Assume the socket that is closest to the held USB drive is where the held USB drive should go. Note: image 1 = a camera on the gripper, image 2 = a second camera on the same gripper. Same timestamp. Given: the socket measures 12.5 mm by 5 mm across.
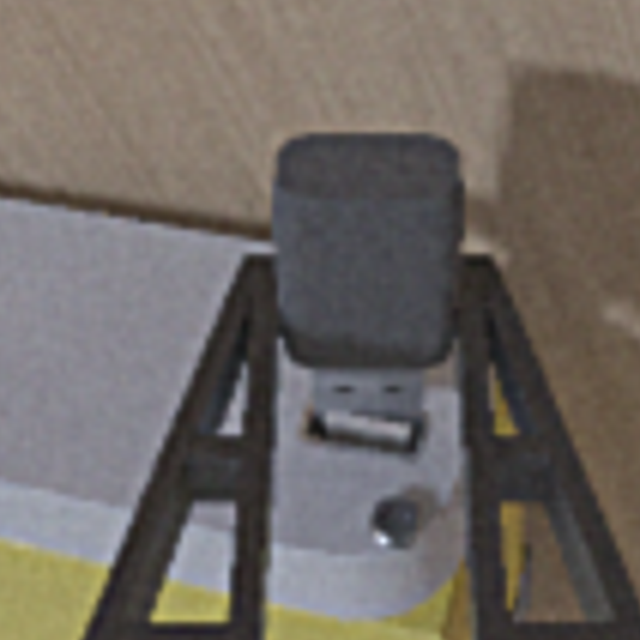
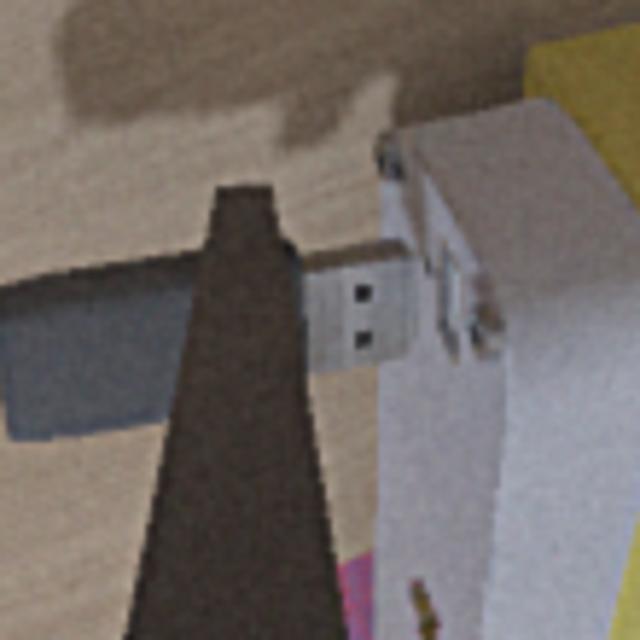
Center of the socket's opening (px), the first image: [364, 427]
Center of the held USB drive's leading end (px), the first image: [368, 395]
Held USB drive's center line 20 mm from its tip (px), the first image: [368, 300]
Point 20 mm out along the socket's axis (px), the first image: [345, 331]
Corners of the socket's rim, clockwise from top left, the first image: [316, 397], [425, 418], [413, 457], [303, 436]
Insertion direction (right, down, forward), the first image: [0.09, 0.55, 0.83]
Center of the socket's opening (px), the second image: [449, 303]
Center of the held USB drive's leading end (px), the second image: [408, 296]
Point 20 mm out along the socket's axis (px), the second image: [261, 349]
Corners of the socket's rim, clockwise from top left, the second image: [442, 242], [460, 275], [455, 361], [438, 328]
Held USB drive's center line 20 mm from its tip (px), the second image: [219, 330]
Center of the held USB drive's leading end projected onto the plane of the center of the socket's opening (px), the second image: [442, 288]
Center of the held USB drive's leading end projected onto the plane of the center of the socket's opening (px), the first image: [371, 411]

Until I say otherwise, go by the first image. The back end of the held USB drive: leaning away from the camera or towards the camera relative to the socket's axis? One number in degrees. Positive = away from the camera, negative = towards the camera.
-3

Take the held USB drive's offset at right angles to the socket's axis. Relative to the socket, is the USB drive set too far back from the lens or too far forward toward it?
Too far back from the lens, 1.7 mm.

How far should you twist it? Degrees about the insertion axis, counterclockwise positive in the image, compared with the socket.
-15

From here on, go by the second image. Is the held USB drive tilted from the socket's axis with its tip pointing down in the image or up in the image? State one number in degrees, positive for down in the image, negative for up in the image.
3

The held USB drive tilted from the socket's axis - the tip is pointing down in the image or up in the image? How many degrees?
3° down
